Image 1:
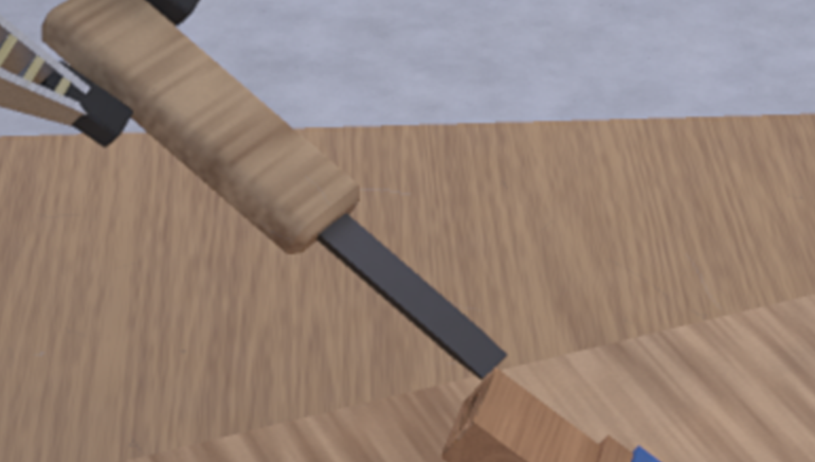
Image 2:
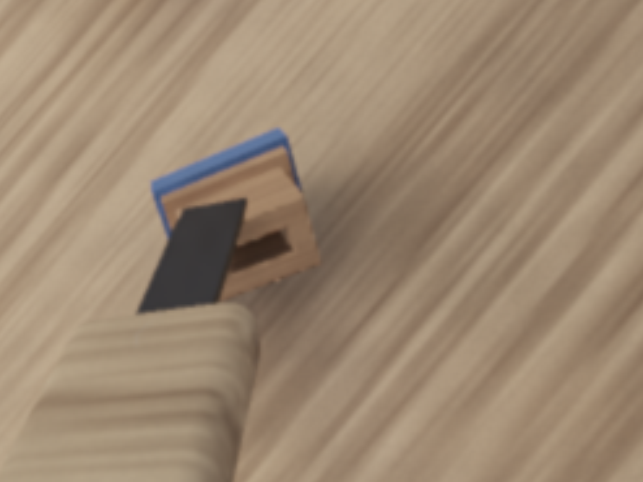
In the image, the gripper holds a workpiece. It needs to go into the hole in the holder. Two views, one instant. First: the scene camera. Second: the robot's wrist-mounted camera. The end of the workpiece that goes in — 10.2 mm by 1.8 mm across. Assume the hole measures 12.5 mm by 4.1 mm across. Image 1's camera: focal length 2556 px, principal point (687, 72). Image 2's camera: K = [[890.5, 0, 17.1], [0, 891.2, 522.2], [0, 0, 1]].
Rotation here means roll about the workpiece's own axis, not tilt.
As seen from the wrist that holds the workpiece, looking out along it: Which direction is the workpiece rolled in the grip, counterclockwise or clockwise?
counterclockwise

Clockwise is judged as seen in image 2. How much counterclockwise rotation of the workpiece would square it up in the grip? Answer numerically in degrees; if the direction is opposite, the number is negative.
-17
